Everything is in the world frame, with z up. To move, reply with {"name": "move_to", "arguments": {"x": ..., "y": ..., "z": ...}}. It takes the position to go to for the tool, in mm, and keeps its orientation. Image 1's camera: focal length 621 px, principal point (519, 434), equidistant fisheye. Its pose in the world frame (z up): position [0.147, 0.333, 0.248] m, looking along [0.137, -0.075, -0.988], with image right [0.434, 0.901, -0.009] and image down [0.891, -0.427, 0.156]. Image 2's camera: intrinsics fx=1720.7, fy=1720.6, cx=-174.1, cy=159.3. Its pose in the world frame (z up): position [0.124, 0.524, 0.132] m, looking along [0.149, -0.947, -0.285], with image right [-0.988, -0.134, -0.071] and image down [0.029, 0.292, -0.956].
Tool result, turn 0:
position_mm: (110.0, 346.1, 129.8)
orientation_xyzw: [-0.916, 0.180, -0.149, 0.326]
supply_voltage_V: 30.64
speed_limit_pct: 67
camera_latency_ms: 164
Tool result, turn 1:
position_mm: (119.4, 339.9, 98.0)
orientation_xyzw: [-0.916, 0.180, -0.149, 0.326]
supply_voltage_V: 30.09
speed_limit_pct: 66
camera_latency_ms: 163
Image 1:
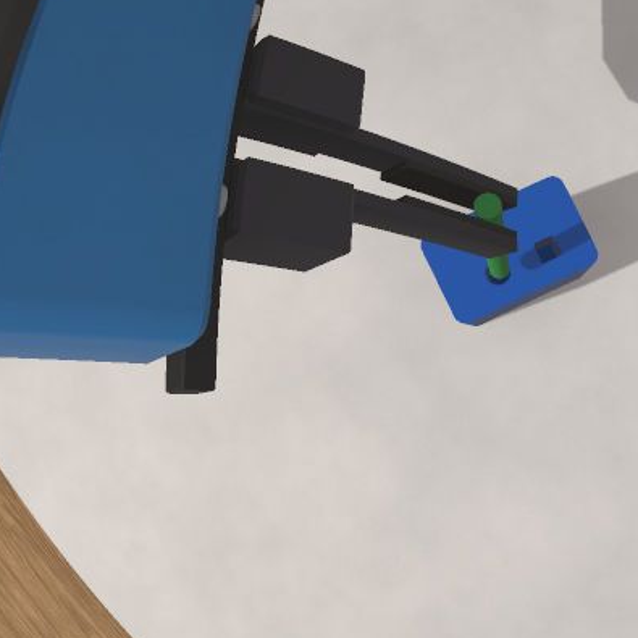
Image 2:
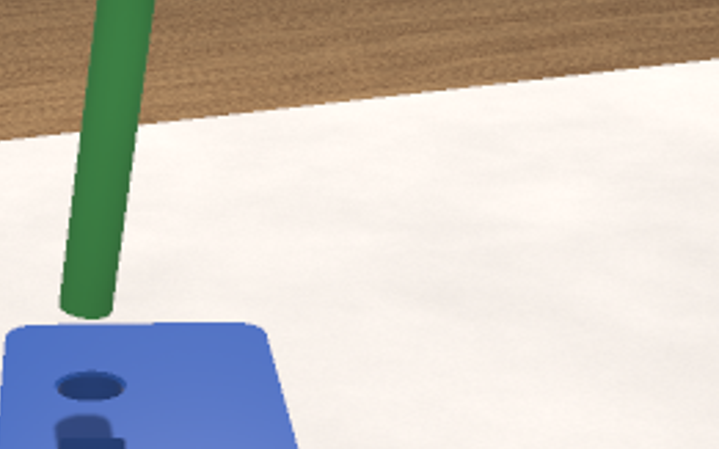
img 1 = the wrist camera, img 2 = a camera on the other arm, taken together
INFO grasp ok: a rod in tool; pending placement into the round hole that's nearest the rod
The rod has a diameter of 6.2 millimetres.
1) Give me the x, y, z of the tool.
(119.4, 339.9, 98.0)

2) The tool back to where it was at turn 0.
{"name": "move_to", "arguments": {"x": 110.0, "y": 346.1, "z": 129.8}}

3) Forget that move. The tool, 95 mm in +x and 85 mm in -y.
{"name": "move_to", "arguments": {"x": 214.4, "y": 254.9, "z": 98.0}}
